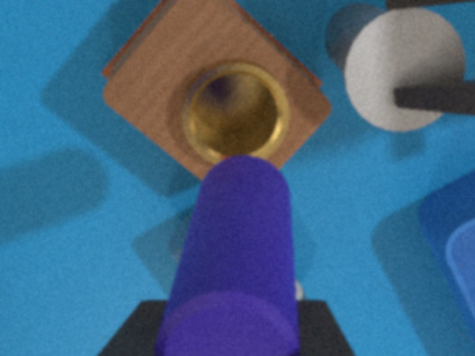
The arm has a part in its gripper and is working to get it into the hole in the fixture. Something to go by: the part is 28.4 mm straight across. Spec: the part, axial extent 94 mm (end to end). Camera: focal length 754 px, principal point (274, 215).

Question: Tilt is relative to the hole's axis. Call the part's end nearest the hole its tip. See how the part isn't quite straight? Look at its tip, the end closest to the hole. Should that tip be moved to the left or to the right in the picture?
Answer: Left

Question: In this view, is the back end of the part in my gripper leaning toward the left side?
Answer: Yes

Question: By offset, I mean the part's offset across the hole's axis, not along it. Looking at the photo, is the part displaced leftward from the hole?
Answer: Yes

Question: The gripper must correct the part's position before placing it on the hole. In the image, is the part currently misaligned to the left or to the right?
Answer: To the left

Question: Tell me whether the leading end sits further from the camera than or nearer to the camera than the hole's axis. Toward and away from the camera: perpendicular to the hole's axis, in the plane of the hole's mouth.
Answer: Further

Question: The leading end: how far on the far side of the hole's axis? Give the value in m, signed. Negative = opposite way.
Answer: 0.014

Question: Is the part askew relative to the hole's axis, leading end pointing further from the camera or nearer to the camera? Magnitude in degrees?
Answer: 2° further

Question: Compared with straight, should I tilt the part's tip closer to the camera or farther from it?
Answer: Closer to the camera.

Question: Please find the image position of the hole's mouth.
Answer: (236, 117)

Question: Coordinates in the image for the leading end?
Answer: (244, 197)

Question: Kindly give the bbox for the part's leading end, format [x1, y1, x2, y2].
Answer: [205, 159, 284, 233]

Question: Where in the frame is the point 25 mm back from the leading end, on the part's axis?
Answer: (241, 227)

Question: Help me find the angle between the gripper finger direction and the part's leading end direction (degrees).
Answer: 0

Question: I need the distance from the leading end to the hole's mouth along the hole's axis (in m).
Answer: 0.043

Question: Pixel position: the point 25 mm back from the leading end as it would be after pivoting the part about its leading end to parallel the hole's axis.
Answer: (252, 228)

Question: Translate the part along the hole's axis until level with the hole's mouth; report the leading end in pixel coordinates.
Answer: (234, 155)
